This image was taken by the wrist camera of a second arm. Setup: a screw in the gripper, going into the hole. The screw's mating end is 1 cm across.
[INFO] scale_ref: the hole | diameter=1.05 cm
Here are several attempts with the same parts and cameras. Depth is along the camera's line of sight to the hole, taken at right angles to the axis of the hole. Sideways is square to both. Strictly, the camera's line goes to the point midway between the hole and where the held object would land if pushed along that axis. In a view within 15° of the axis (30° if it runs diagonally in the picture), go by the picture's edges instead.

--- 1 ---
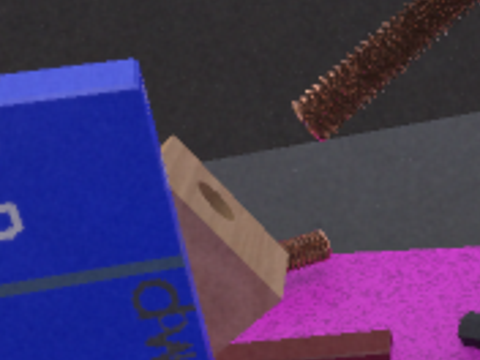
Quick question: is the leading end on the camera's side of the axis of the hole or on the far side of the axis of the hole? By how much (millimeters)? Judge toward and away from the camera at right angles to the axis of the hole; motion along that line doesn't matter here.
Camera's side, 1.3 mm

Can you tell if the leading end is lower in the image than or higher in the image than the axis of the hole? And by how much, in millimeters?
Lower, 0.6 mm

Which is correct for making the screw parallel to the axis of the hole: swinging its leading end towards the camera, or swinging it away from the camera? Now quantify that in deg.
0 degrees

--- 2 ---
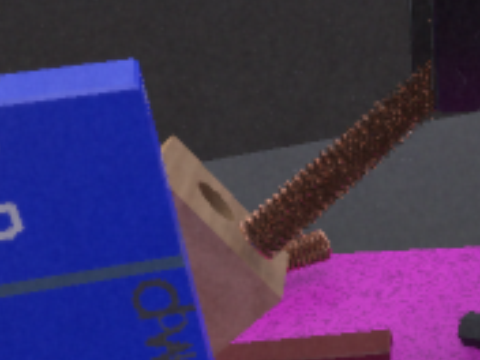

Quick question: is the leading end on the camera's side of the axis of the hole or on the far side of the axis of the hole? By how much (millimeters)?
Camera's side, 8.8 mm

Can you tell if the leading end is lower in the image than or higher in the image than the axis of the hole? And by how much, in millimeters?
Lower, 11.3 mm

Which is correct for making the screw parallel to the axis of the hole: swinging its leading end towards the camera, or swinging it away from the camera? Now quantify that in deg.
Away, 3 degrees

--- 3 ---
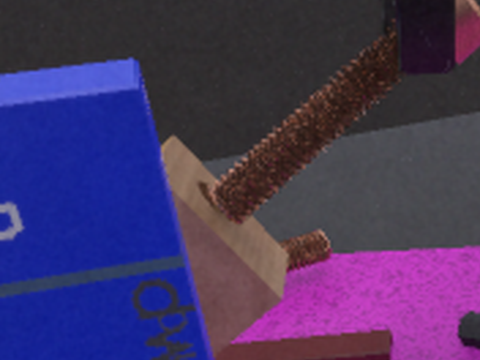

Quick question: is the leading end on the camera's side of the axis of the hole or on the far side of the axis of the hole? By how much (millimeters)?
Camera's side, 5.2 mm

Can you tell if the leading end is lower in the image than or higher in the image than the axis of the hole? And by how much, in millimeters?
Lower, 1.9 mm

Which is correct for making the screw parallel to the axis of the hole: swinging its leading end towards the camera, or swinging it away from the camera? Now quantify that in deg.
Away, 1 degree

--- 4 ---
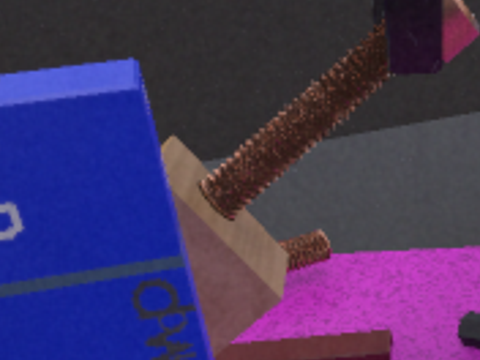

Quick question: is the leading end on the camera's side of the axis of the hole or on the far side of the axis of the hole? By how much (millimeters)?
0.0 mm

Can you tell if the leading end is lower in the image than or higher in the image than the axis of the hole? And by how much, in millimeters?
0.0 mm

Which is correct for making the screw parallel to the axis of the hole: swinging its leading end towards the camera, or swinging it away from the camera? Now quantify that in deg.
0 degrees
